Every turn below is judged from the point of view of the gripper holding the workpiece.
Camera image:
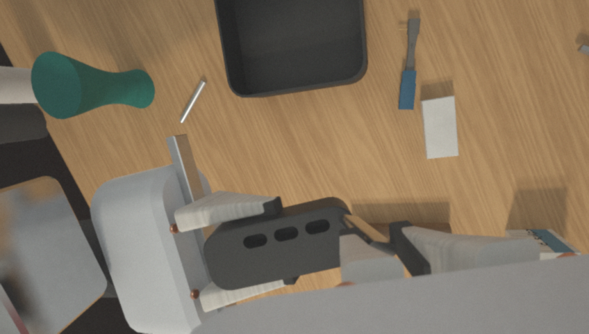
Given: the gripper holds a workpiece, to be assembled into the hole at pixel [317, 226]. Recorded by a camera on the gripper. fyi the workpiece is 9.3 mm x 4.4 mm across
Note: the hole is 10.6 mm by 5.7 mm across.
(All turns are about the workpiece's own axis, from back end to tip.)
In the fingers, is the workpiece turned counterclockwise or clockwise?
clockwise

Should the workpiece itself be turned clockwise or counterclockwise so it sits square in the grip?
counterclockwise
